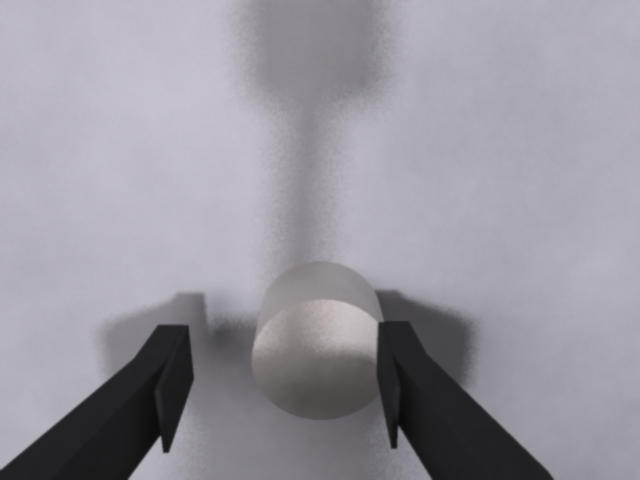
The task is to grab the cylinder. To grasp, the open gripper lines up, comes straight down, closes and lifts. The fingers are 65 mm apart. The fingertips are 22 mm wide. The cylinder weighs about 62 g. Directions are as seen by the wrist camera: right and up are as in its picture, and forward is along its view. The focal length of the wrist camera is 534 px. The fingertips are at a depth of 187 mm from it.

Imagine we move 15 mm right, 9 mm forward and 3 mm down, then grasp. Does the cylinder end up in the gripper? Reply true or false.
true
